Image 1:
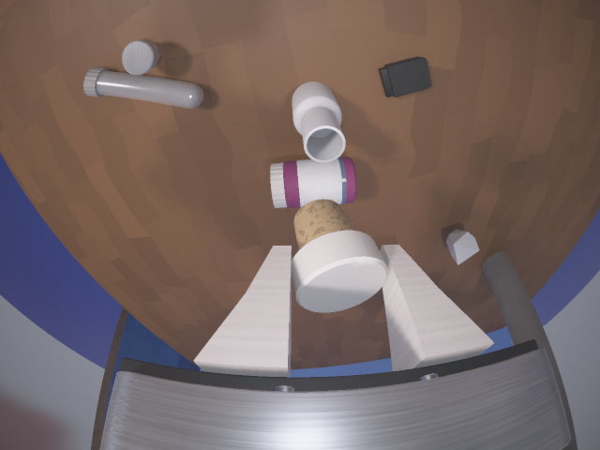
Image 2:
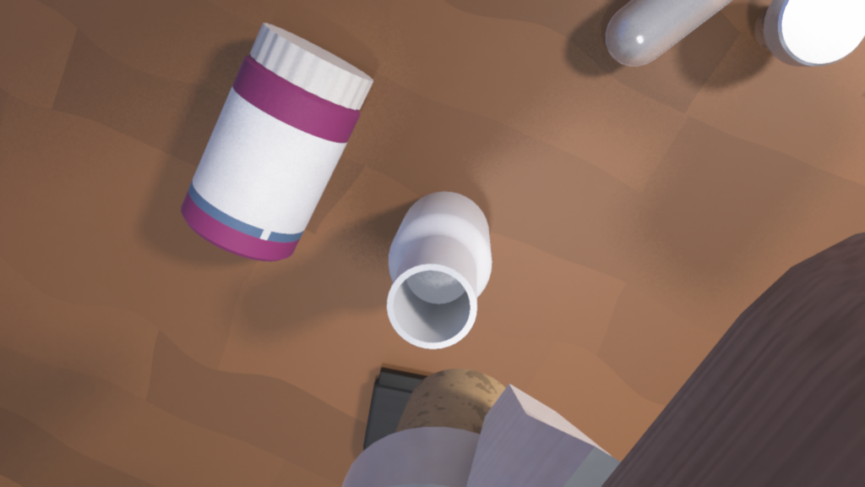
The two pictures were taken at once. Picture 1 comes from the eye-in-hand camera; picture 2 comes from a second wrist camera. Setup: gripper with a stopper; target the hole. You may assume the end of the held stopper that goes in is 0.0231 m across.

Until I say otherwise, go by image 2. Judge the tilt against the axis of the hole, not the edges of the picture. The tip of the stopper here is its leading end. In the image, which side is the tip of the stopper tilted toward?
Right
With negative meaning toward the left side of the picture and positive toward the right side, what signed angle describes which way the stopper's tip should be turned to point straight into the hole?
-4.1°
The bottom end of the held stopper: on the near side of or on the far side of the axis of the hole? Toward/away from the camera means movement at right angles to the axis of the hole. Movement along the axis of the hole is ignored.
near side
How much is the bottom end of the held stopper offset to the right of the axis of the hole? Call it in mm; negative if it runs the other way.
9.9
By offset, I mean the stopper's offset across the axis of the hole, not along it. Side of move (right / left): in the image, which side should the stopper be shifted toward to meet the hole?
Left
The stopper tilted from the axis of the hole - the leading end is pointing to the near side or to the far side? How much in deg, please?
7.9° to the near side
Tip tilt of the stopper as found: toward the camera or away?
As found, the tip is tilted 7.9° toward the camera.
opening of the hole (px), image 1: (324, 144)
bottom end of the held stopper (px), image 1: (318, 218)
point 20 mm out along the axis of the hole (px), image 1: (328, 160)
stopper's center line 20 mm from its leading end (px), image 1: (331, 255)
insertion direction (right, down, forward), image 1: [-0.04, -0.69, 0.72]
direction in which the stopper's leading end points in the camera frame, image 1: [-0.19, -0.68, 0.70]
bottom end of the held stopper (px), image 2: (462, 416)
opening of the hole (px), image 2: (431, 307)
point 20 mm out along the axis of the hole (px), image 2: (426, 333)
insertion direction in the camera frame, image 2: [0.06, -0.26, 0.96]
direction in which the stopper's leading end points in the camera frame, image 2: [0.15, -0.38, 0.91]
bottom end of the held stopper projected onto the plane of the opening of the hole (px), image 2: (467, 285)
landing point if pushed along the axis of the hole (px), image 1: (306, 137)
